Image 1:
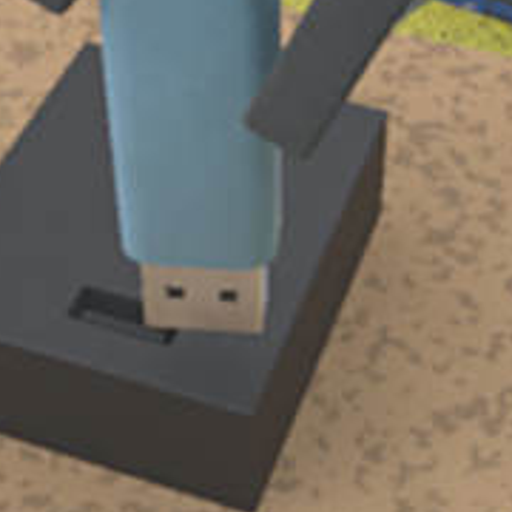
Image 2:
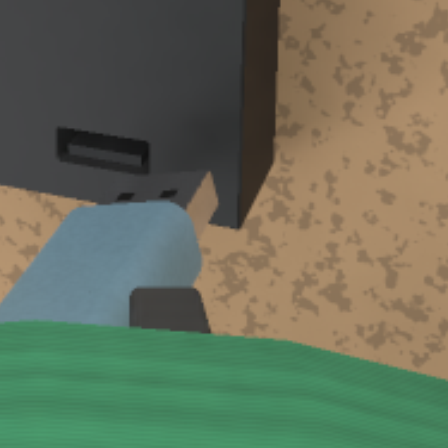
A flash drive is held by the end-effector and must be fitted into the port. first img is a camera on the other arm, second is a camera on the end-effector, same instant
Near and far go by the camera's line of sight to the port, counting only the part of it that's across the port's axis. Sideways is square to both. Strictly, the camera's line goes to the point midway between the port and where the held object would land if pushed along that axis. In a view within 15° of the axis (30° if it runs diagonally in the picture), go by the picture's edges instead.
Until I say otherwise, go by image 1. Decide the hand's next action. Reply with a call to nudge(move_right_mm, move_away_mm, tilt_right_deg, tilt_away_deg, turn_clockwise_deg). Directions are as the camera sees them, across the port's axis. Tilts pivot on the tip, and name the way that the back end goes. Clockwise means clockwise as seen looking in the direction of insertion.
nudge(-8.4, 5.1, 0, 0, 15)

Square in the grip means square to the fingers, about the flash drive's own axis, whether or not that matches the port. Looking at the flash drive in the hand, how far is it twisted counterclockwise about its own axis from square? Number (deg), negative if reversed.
17
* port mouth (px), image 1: [126, 315]
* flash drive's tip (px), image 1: [206, 314]
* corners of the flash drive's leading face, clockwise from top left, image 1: [151, 293], [265, 301], [262, 334], [145, 327]
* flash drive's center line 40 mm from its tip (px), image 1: [191, 6]
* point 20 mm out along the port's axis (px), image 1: [111, 183]
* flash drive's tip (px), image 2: [166, 190]
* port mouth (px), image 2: [102, 151]
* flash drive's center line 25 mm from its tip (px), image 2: [92, 305]
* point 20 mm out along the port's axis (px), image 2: [40, 230]
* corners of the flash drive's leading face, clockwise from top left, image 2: [115, 176], [210, 168], [219, 204], [124, 210]
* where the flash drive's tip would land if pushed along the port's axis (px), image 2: [179, 170]
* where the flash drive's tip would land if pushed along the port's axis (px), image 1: [207, 345]

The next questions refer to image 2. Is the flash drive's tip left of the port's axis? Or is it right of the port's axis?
right

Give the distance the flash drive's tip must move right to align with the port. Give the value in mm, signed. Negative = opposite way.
-8.9
